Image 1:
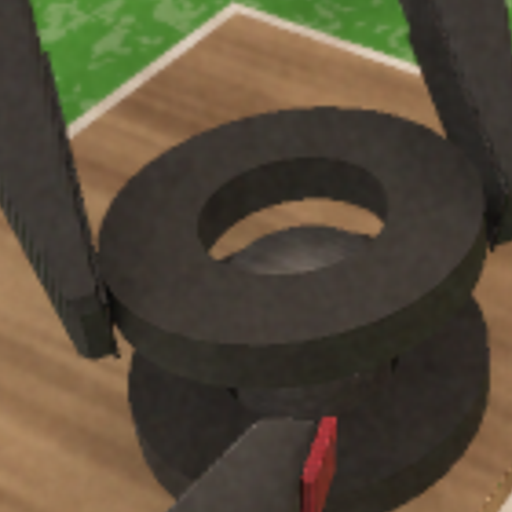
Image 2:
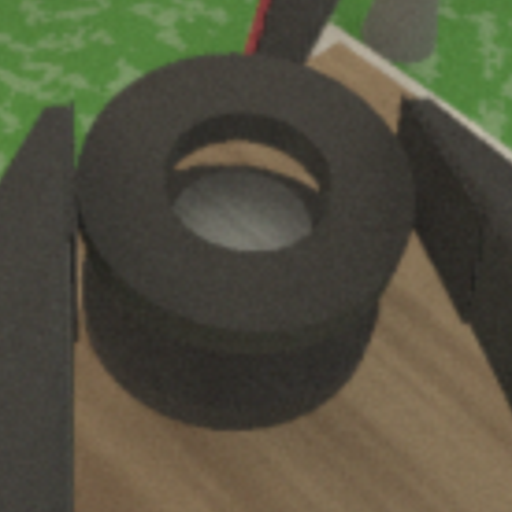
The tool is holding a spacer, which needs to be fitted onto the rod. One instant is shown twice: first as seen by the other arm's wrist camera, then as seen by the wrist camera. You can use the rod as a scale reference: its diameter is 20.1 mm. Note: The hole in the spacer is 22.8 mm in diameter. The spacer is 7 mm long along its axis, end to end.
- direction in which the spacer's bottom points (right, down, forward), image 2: [0.01, 0.59, 0.81]
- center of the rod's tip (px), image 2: (241, 224)

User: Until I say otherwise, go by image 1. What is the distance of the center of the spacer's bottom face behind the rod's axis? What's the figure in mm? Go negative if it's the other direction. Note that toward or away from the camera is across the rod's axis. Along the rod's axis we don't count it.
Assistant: 0

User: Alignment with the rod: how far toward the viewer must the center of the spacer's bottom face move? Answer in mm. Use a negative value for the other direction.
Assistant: 0

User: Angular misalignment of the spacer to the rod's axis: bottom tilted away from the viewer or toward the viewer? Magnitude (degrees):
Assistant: 4° toward

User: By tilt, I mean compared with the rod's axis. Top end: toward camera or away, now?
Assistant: away
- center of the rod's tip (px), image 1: (302, 279)
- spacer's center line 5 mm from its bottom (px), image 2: (247, 186)
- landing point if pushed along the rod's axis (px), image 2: (240, 224)
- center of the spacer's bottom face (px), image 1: (300, 256)
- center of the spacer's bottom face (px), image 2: (243, 206)
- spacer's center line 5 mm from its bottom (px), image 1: (295, 224)
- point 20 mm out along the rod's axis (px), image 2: (255, 128)
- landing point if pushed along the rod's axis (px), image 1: (303, 279)

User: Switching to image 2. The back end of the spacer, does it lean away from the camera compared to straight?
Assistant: No
